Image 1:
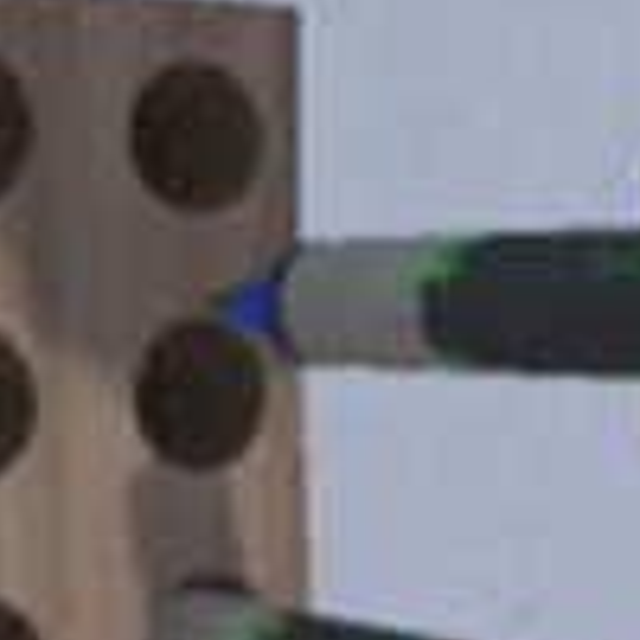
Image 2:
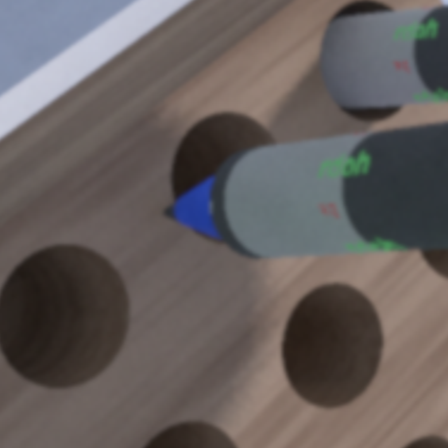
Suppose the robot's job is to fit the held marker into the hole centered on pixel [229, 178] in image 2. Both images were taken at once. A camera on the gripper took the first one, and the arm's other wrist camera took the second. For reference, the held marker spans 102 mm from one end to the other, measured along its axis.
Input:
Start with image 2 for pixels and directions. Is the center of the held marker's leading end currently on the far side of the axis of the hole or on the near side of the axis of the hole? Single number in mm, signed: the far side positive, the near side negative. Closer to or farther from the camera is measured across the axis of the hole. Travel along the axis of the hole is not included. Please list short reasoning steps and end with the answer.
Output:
Image 2: leading end at (167, 212), hole at (229, 178)
Image 1: leading end at (213, 303), hole at (200, 395)
Let g be the gap along the axis, d the offset away from image 2's camera, and s the offset downward in image 2
s ≈ 4.8 mm
In image 2 it looks -8.3 mm out along the axis: 0.55 g + 0.83 d - 0.02 s = -8.3
In image 1 it looks 1.3 mm out along the axis: 0.48 g - 0.48 d - 0.74 s = 1.3
Solving: g = 0.1 mm, d = -10.0 mm
=> -10.0
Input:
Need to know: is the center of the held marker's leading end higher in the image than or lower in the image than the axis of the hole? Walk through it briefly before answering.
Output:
Leading end at (167, 212), hole at (229, 178)
Gap along the axis ≈ 0.2 mm
Pushed straight in, it lands at (166, 212)
Its miss has a component of 34.7 px toward the bottom of the picture
Scale that way ≈ 7.16 px/mm
Offset = 34.7 / 7.16 = 4.8 mm
=> lower
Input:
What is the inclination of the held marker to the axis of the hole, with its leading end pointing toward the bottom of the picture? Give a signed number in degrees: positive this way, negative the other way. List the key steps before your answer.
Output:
Leading end at (167, 212)
50 mm back along its center line: (398, 189)
If it were straight, that would be at (402, 216)
The difference has a component of 26.6 px toward the top of the picture
At about 8.68 px/mm, that's 26.6 / 8.68 = 3.1 mm
Its rear end leans asin(3.1 / 50) = 4° that way, so its leading end points toward the bottom of the picture
=> 4
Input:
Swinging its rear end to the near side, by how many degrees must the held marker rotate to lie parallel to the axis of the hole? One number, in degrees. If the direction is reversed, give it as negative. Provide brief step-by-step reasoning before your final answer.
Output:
Leading end at (167, 212)
50 mm back along its center line: (398, 189)
If it were straight, that would be at (402, 216)
The difference has a component of 3.2 px to the near side
At about 6.79 px/mm, that's 3.2 / 6.79 = 0.5 mm
Its rear end leans asin(0.5 / 50) = 1° that way, so its leading end points to the far side
=> -1
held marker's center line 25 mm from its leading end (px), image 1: (334, 303)
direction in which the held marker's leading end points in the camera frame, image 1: [-0.74, -0.01, 0.68]
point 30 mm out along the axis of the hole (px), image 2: (362, 176)
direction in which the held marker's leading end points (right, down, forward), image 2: [-0.71, 0.06, 0.70]
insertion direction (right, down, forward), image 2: [-0.72, 0.00, 0.69]
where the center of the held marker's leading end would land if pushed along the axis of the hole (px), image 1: (213, 303)
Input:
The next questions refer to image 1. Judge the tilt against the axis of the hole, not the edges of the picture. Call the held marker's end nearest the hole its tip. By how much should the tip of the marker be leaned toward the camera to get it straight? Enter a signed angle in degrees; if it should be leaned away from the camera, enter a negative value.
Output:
-3°
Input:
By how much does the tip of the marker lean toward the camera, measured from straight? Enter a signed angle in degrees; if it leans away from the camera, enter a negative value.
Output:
3°
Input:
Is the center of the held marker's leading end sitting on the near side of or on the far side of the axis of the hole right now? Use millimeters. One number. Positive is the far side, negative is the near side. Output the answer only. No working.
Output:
1.9
